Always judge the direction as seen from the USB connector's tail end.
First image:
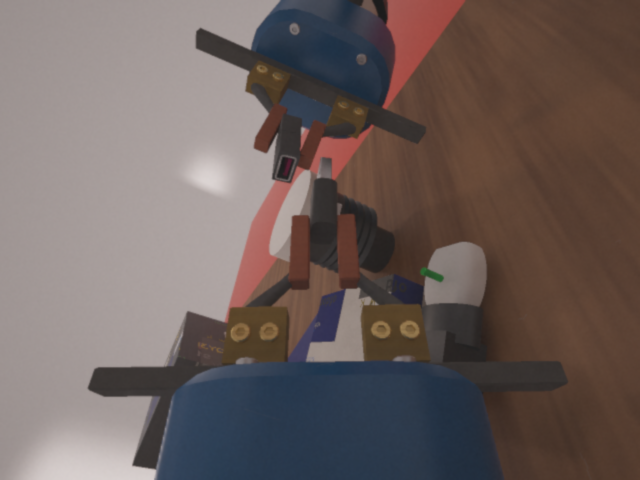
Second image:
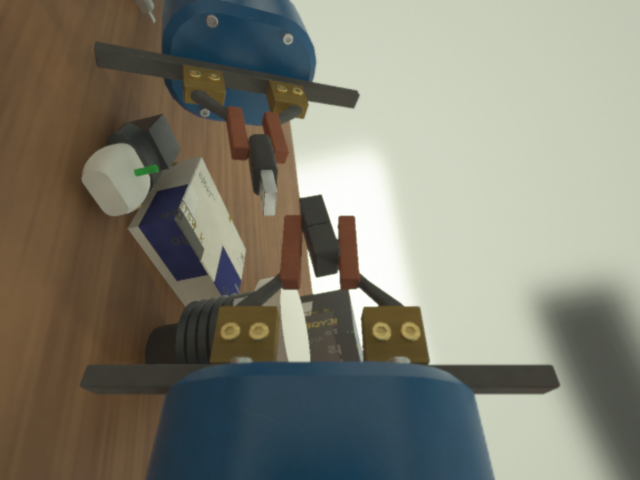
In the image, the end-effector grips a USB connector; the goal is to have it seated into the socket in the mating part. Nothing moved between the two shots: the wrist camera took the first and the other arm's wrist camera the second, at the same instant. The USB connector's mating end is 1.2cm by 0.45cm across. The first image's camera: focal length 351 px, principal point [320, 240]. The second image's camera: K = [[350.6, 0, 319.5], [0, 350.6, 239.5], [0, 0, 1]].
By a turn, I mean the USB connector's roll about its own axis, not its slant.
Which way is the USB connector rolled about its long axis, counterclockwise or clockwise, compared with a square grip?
Clockwise
